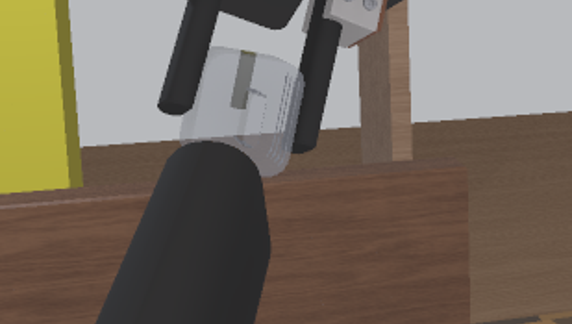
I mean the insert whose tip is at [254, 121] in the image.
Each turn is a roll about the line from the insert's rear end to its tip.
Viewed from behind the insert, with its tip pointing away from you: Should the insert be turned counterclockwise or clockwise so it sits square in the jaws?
Counterclockwise
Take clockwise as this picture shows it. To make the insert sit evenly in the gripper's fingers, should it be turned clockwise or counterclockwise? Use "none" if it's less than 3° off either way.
Clockwise
